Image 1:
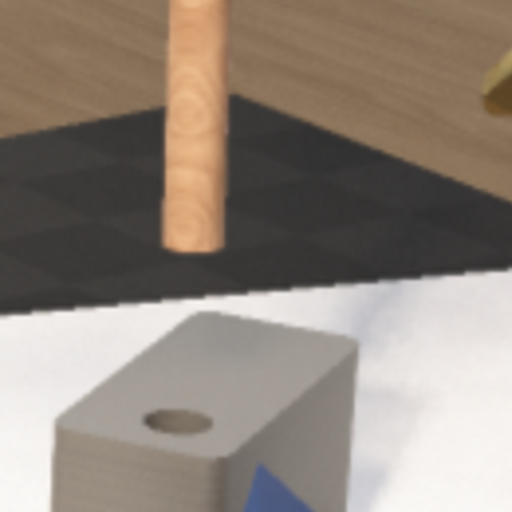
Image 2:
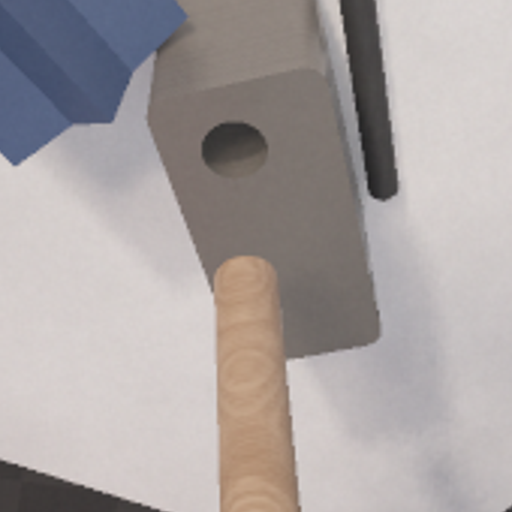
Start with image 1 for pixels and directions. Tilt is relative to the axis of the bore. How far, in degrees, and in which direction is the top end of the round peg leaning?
2° to the left
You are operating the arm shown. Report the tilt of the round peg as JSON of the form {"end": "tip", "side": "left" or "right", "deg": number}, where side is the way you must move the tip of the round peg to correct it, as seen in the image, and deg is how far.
{"end": "tip", "side": "left", "deg": 2}
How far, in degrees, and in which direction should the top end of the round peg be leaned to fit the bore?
2° to the right
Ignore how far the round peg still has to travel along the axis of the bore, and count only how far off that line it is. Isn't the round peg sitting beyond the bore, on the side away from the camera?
Yes
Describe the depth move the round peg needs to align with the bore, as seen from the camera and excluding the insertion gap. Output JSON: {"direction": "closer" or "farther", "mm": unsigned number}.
{"direction": "closer", "mm": 4.2}
